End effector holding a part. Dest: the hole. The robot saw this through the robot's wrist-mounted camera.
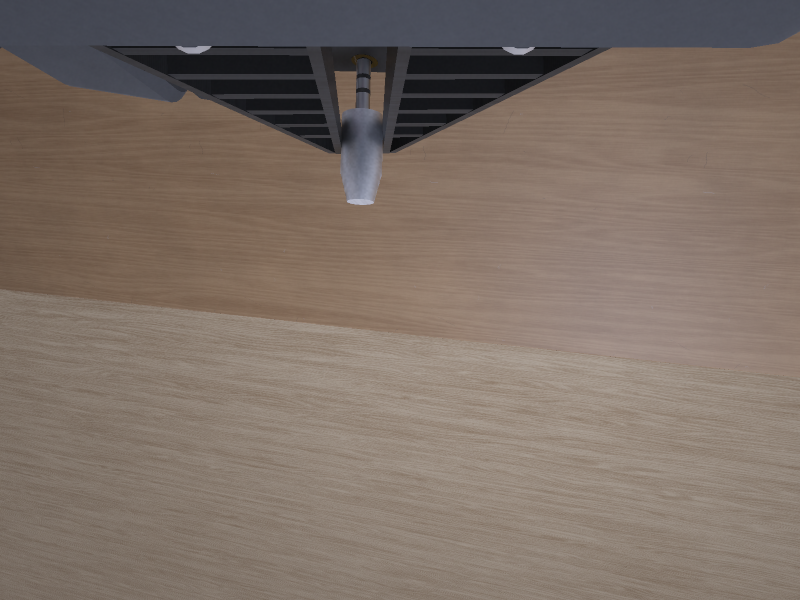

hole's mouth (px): [364, 61]
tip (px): [363, 59]
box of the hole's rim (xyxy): [356, 57, 372, 65]
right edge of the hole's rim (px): [372, 62]
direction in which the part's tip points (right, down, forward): [0.02, -1.00, 0.02]
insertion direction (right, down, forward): [0.09, -1.00, 0.03]
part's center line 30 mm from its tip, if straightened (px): [352, 180]
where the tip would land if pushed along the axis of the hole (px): [364, 54]
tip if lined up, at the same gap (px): [364, 66]
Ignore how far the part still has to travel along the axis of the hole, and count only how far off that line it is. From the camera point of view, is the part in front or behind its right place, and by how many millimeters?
In front, 3.2 mm
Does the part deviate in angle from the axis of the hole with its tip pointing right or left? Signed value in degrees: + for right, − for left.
-4
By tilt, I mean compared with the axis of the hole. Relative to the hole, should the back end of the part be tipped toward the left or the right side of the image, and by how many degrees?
Toward the left side, 4 degrees
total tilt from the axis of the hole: 4°
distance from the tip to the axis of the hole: 3.2 mm
